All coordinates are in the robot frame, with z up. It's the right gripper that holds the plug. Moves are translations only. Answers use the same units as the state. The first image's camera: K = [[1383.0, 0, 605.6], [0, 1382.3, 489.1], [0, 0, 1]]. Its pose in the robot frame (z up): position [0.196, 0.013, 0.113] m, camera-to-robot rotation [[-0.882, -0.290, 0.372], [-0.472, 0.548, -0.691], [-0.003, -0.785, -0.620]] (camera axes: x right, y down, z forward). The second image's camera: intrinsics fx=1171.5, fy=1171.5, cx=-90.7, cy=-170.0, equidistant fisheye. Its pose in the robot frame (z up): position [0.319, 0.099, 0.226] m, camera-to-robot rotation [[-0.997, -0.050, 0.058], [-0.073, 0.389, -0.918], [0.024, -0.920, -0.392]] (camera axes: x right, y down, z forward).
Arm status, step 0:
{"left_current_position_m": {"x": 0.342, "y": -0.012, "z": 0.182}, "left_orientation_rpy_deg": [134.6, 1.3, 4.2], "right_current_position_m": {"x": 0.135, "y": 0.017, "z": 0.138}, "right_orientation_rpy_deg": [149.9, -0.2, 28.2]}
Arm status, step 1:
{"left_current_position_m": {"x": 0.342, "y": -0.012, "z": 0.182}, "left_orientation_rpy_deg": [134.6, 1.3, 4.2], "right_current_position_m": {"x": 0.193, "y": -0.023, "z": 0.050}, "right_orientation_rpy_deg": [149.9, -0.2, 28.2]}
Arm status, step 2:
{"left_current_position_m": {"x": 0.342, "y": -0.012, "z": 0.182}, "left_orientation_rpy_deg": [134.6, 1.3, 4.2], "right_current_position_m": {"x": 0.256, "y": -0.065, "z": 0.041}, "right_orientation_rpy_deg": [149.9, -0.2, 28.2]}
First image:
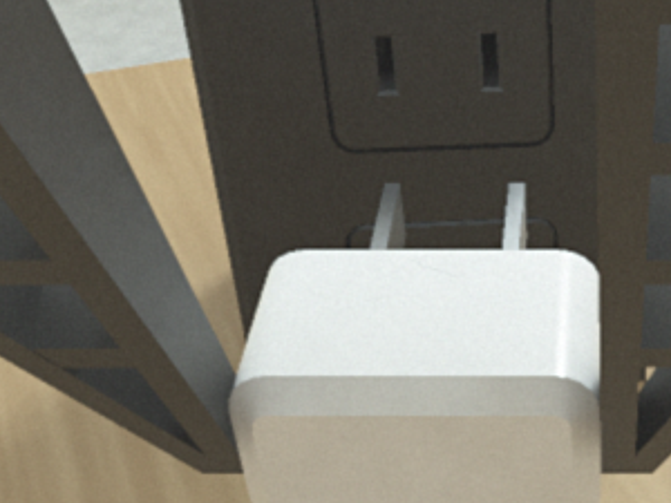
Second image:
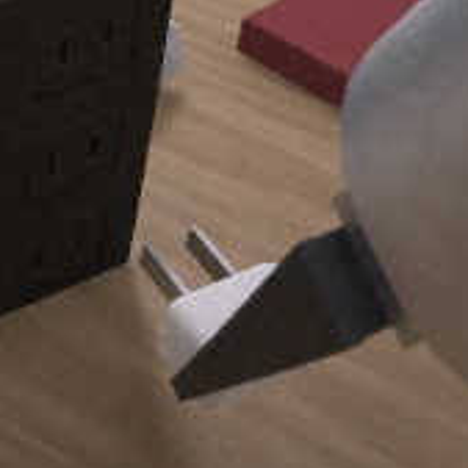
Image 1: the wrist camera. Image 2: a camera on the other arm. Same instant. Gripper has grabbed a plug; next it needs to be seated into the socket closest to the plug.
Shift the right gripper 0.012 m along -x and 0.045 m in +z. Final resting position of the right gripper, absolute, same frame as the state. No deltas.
{"x": 0.244, "y": -0.065, "z": 0.086}
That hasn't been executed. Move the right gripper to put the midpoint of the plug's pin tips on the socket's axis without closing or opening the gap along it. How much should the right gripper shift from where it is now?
{"x": 0.002, "y": 0.001, "z": 0.003}
